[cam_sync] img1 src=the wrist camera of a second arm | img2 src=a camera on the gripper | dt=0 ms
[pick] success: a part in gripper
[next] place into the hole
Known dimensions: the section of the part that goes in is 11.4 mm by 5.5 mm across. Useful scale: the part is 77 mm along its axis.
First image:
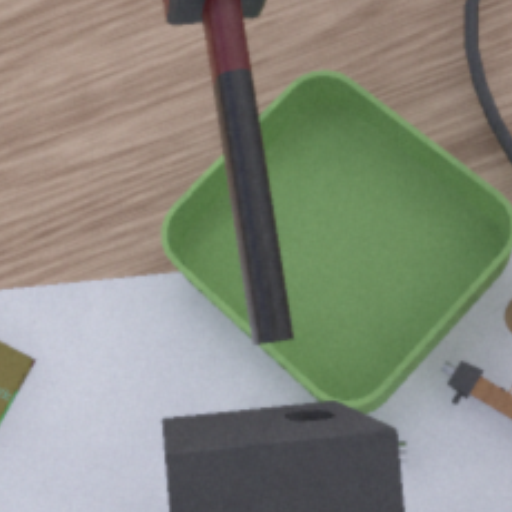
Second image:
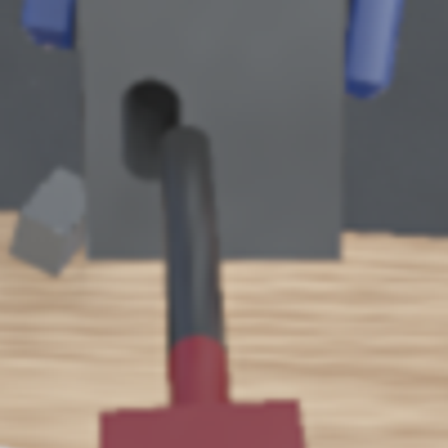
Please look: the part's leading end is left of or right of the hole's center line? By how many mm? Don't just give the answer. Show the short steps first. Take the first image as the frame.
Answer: Tip at [273, 342], hole at [308, 415]
Gap along the axis ≈ 11.6 mm
Pushed straight in, it lands at [279, 418]
Its miss has a component of 29.3 px left
Scale that way ≈ 6.57 px/mm
Offset = 29.3 / 6.57 = 4.5 mm
So: 4.5 mm left
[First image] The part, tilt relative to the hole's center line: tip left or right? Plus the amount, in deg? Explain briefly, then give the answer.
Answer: Tip at [273, 342]
50 mm back along its center line: [223, 25]
If it were straight, that would be at [244, 18]
The difference has a component of 22.2 px left
At about 6.43 px/mm, that's 22.2 / 6.43 = 3.5 mm
Its tail end leans asin(3.5 / 50) = 4° that way, so its tip points right
So: 4° right
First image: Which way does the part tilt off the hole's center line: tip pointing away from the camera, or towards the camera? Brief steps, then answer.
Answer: If it were straight, the part would be seen about 88° from end-on
It's seen about 90° from end-on
Its tail end leans 90 - 88 = 2° away from the camera, so its tip points towards the camera
So: towards
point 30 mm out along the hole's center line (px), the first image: [291, 220]
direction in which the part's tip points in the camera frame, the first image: [0.15, 0.98, -0.08]
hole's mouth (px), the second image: [151, 131]
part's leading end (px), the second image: [187, 171]
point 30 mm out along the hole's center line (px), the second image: [134, 254]
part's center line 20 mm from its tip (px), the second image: [192, 267]
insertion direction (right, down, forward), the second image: [0.02, -0.32, 0.95]
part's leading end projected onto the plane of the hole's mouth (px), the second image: [191, 128]
